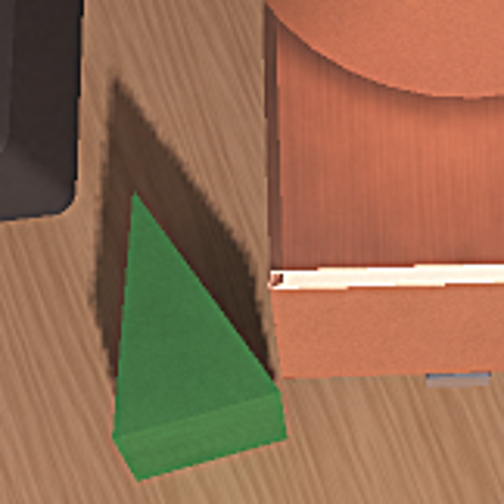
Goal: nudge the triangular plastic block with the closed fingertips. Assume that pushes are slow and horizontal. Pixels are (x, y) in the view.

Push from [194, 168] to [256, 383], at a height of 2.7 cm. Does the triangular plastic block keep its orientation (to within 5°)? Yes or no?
No
